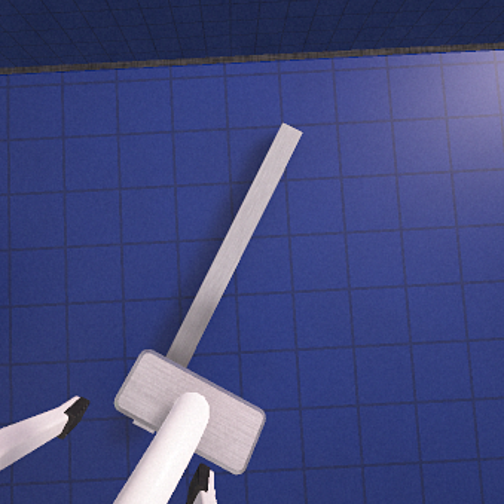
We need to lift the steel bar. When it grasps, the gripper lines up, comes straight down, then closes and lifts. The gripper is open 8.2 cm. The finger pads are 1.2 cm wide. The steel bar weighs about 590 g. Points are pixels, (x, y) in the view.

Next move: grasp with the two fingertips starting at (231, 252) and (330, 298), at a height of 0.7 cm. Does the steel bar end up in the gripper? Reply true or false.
false
